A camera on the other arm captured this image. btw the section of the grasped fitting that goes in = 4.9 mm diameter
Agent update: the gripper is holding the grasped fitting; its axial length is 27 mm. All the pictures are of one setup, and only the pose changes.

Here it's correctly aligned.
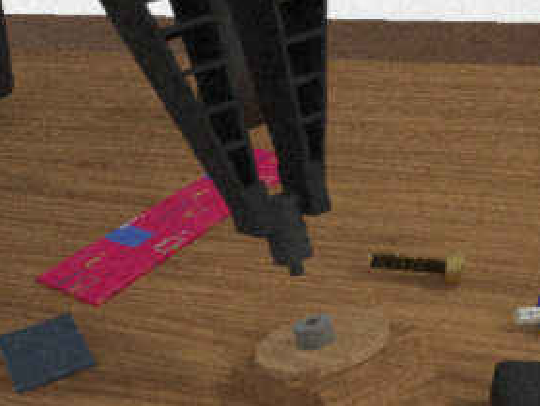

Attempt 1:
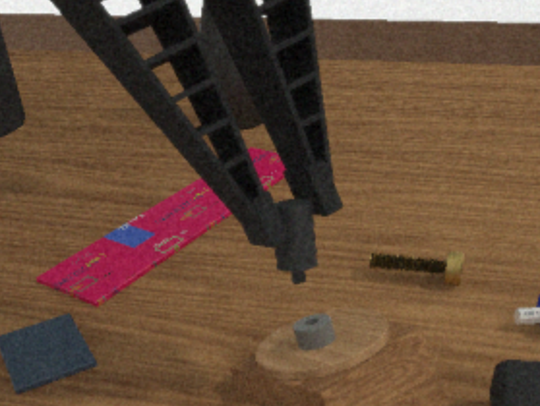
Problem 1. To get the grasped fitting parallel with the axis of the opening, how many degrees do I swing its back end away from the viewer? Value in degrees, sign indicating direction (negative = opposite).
0
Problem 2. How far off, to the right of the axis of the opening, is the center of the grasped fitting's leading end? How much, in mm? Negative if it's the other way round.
-0.4
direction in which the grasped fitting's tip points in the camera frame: [0.12, 0.91, 0.40]

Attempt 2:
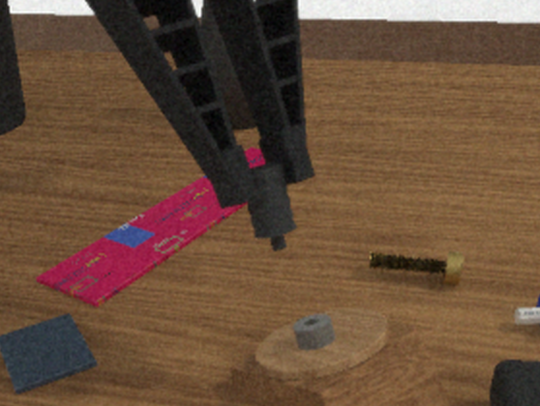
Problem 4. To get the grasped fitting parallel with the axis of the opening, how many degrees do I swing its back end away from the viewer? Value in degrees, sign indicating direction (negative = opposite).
-1
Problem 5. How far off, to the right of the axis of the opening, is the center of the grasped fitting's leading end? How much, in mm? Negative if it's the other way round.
-3.6
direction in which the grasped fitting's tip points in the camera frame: [0.24, 0.90, 0.38]

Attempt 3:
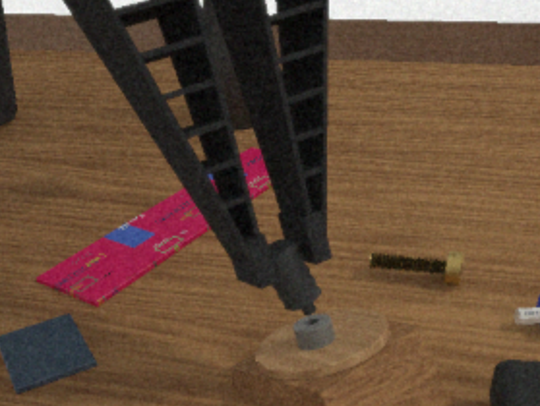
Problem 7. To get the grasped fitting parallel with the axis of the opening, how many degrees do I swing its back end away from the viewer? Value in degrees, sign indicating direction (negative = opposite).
6
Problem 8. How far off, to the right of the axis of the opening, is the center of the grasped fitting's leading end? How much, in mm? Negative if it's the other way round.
0.7
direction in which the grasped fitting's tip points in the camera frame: [0.48, 0.75, 0.46]
